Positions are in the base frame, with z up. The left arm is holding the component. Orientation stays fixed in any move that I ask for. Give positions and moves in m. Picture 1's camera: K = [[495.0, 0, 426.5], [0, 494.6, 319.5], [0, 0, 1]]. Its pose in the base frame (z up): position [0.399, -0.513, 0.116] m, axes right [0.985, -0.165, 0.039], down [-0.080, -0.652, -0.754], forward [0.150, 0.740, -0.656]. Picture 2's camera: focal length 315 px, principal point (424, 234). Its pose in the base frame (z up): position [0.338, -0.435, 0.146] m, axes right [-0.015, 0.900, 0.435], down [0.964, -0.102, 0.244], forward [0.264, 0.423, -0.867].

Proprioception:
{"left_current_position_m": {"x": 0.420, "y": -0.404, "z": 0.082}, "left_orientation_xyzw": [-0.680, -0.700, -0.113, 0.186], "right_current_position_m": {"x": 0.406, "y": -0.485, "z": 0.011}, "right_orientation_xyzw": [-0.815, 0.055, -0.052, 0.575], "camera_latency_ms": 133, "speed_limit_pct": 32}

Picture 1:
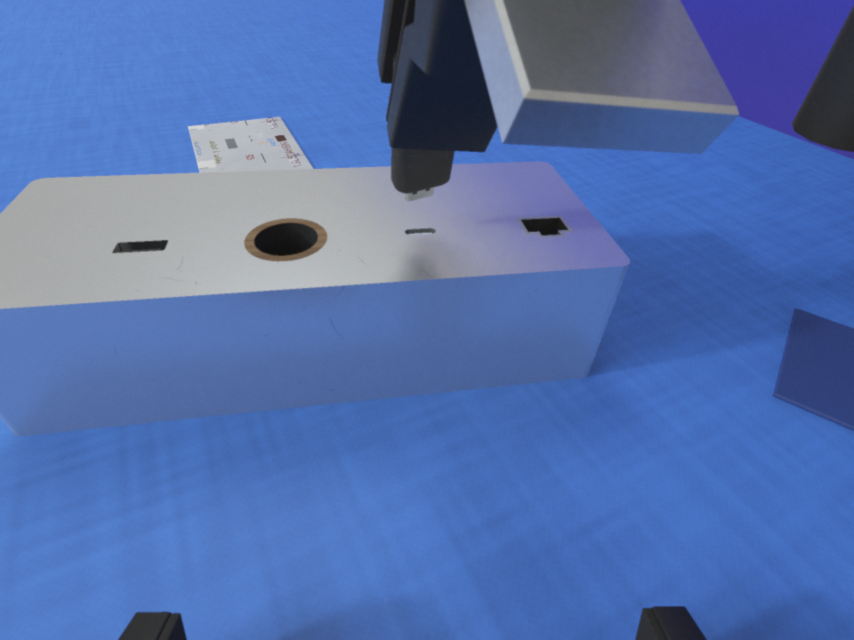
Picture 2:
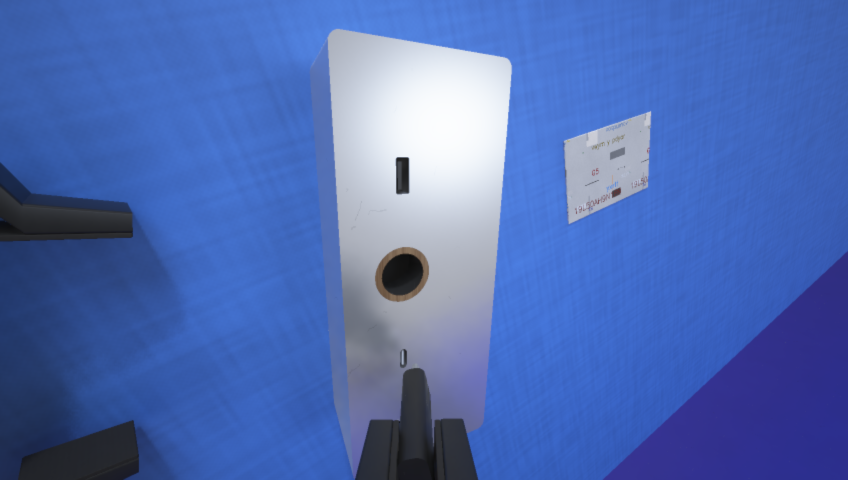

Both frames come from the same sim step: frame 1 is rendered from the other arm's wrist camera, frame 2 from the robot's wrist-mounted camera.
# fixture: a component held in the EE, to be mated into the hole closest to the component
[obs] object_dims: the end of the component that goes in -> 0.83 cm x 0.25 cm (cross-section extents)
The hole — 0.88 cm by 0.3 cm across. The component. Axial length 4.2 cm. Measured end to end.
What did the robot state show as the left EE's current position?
{"x": 0.420, "y": -0.404, "z": 0.082}
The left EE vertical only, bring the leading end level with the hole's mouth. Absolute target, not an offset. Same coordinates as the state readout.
{"x": 0.420, "y": -0.404, "z": 0.072}
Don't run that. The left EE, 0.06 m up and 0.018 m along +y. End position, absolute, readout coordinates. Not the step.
{"x": 0.420, "y": -0.386, "z": 0.142}
